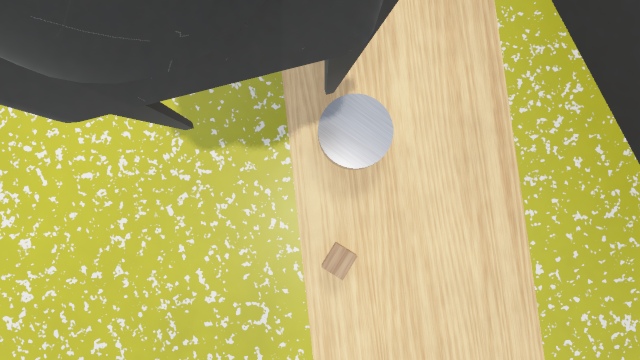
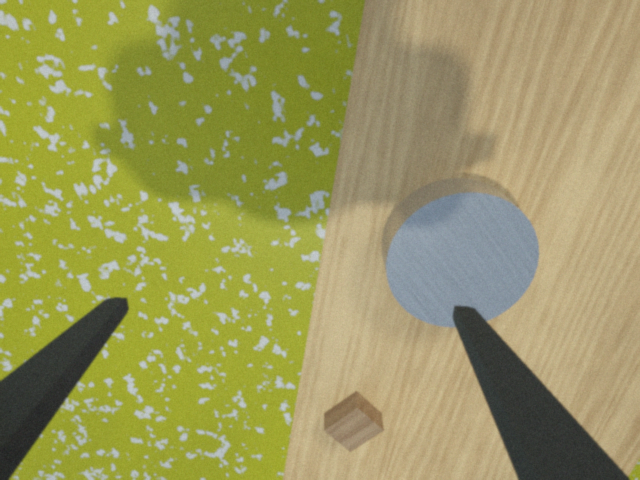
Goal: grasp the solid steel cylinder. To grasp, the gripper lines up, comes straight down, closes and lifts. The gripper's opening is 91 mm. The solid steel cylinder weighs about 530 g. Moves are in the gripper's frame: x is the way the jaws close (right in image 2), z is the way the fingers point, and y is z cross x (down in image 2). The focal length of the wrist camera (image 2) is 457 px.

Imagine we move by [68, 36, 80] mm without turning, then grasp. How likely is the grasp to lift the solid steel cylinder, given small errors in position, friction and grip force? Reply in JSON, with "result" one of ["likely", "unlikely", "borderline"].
{"result": "borderline"}

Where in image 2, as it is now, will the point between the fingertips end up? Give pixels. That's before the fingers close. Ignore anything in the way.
[450, 284]

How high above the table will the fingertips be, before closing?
9 mm

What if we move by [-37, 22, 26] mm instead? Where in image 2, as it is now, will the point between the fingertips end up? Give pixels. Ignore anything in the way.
[192, 318]

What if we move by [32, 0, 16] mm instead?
[396, 281]

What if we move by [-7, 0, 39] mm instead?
[279, 249]

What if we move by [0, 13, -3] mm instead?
[289, 351]
